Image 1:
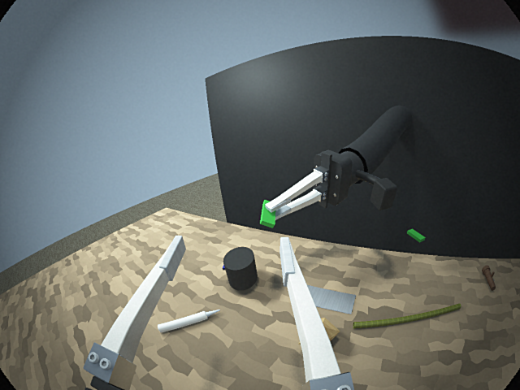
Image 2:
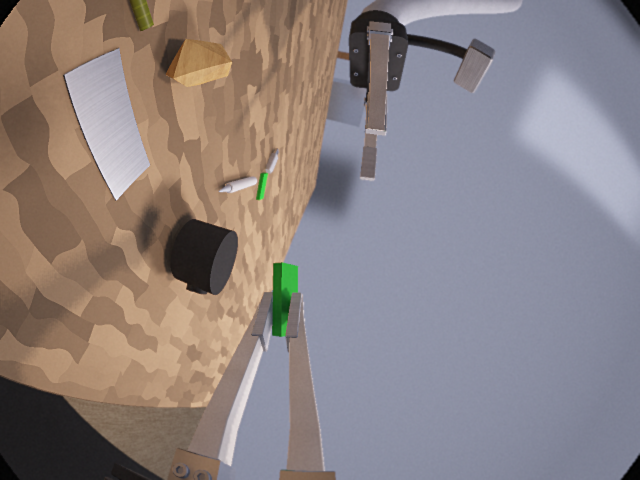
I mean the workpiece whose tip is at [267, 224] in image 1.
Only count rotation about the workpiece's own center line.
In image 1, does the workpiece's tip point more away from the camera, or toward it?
Toward

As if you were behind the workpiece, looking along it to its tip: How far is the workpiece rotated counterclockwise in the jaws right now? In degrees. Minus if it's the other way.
27
